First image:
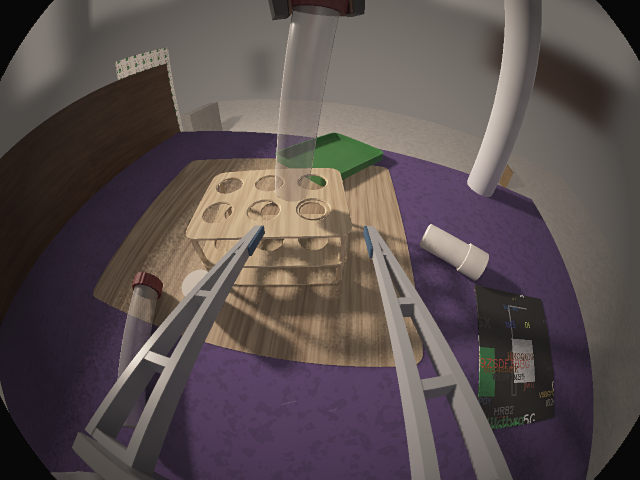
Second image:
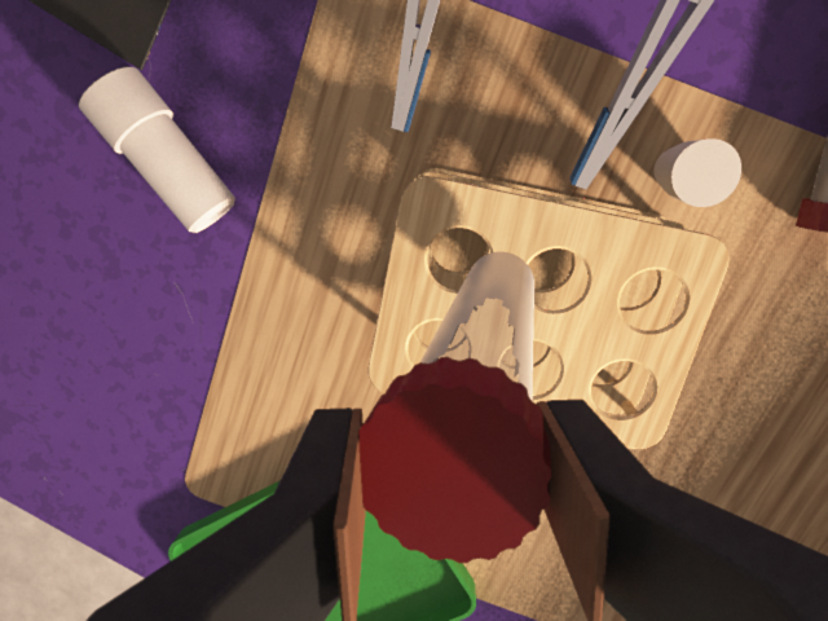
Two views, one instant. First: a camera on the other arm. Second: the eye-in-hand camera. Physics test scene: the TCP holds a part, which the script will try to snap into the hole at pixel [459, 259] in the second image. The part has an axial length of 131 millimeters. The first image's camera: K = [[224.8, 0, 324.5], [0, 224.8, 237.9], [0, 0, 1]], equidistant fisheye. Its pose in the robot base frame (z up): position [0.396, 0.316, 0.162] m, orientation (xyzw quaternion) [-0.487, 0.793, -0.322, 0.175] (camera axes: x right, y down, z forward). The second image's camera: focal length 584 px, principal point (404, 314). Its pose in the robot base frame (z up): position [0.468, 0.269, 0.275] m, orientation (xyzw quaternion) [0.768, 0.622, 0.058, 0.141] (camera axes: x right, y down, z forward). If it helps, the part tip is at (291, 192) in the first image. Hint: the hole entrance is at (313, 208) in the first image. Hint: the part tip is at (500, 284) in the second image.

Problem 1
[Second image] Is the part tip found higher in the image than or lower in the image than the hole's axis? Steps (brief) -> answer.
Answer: Leading end at (500, 284), hole at (459, 259)
Gap along the axis ≈ 13.1 mm
Pushed straight in, it lands at (498, 275)
Its miss has a component of 15.1 px down in the image
Scale that way ≈ 2.58 px/mm
Offset = 15.1 / 2.58 = 5.9 mm
Answer: Lower
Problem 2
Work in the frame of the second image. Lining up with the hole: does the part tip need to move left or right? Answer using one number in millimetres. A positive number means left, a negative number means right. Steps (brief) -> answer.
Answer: Leading end at (500, 284), hole at (459, 259)
Gap along the axis ≈ 13.1 mm
Pushed straight in, it lands at (498, 275)
Its miss has a component of 39.7 px right
Scale that way ≈ 2.65 px/mm
Offset = 39.7 / 2.65 = 15.0 mm
Answer: 15.0
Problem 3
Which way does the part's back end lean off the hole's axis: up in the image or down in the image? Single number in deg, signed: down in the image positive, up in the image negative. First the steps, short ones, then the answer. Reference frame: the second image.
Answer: Leading end at (500, 284)
50 mm back along its center line: (489, 323)
If it were straight, that would be at (513, 327)
The difference has a component of 2.9 px up in the image
At about 3.42 px/mm, that's 2.9 / 3.42 = 0.8 mm
Its back end leans asin(0.8 / 50) = 1° that way, so its leading end points down in the image
Answer: -1
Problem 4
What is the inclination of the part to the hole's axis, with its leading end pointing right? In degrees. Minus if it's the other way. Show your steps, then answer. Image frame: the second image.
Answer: Leading end at (500, 284)
50 mm back along its center line: (489, 323)
If it were straight, that would be at (513, 327)
The difference has a component of 23.2 px left
At about 3.63 px/mm, that's 23.2 / 3.63 = 6.4 mm
Its back end leans asin(6.4 / 50) = 7° that way, so its leading end points right
Answer: 7
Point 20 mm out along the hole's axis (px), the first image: (313, 186)
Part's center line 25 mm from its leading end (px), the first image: (294, 161)
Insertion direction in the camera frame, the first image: [-0.04, 0.68, 0.73]
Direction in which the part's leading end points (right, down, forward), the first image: [-0.16, 0.68, 0.71]
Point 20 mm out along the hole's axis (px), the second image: (459, 271)
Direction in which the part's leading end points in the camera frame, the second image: [0.21, -0.27, 0.94]
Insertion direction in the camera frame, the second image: [0.09, -0.29, 0.95]
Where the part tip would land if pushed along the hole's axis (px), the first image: (292, 206)
